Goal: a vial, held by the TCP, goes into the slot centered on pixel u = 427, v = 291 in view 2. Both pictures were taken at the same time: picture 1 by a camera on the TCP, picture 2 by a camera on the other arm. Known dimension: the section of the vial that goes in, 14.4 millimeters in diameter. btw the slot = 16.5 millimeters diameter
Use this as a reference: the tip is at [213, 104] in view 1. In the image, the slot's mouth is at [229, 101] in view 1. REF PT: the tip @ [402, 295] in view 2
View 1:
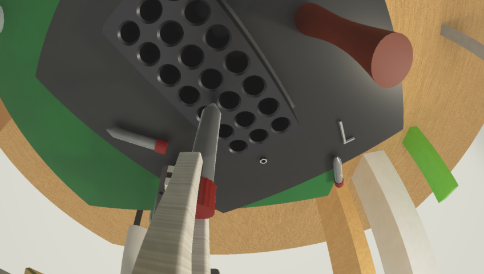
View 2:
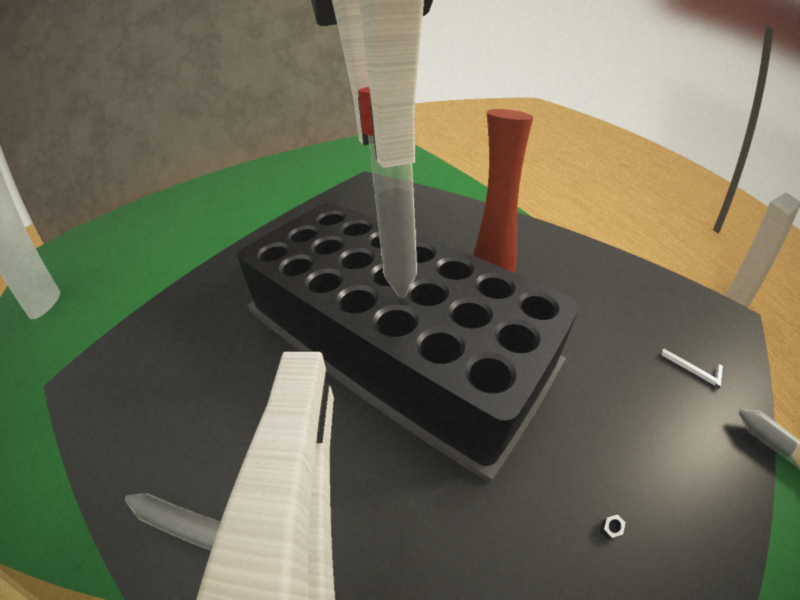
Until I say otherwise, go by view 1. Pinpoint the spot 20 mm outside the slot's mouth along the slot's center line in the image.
[228, 116]
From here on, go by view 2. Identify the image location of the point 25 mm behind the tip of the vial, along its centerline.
[398, 249]
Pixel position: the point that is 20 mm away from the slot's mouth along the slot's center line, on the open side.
[428, 256]
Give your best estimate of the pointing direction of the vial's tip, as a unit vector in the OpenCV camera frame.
[0.07, 0.73, 0.68]
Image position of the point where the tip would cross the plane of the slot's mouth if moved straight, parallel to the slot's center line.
[402, 299]
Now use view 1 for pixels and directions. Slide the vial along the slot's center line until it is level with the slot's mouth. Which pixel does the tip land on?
[213, 103]
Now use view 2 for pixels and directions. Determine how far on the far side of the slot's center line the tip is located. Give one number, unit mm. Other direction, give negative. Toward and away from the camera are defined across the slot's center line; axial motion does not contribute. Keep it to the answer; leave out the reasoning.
-4.9
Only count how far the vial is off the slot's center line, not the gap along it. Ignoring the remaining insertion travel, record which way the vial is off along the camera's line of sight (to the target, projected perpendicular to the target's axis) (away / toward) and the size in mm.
Toward, 4.9 mm
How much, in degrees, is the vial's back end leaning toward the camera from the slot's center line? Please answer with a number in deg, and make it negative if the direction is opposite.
0.4
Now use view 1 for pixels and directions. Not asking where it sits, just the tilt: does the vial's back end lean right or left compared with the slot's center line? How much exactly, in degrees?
1.3° left
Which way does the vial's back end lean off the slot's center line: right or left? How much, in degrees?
1.3° left
